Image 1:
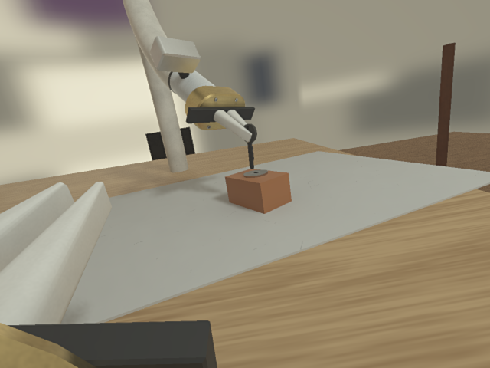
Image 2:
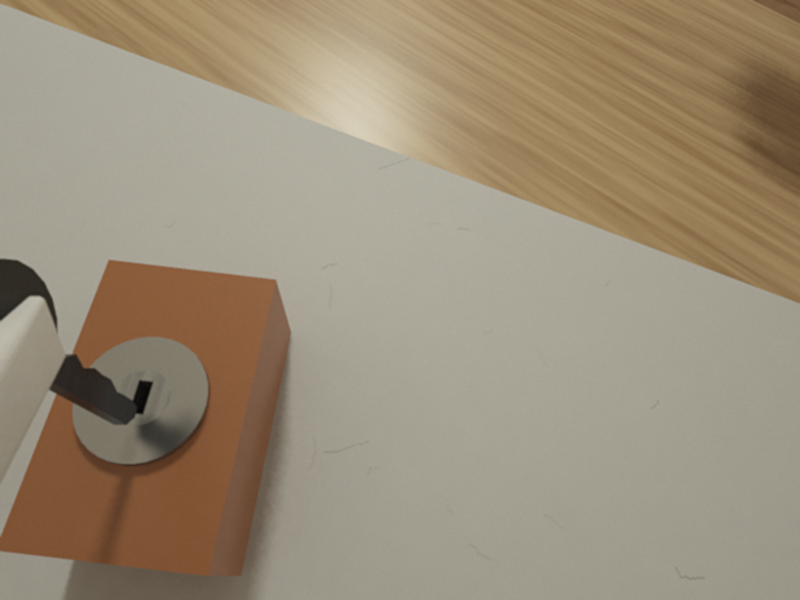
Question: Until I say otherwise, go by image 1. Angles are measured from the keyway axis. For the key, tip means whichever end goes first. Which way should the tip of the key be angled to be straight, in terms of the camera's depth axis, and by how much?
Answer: Away from the camera, 2°
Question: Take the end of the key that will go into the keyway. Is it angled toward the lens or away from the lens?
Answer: Toward the lens
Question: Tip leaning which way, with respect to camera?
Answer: Toward the camera.
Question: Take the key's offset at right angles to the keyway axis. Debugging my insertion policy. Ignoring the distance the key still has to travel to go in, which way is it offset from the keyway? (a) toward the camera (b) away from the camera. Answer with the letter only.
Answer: b
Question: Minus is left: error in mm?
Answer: -3.2 mm
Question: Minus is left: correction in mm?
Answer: 3.2 mm
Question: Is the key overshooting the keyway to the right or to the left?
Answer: left
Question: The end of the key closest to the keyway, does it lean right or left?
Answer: It leans left.
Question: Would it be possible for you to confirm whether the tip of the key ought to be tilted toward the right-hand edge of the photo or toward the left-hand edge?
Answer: It ought to be tilted toward the right-hand edge.
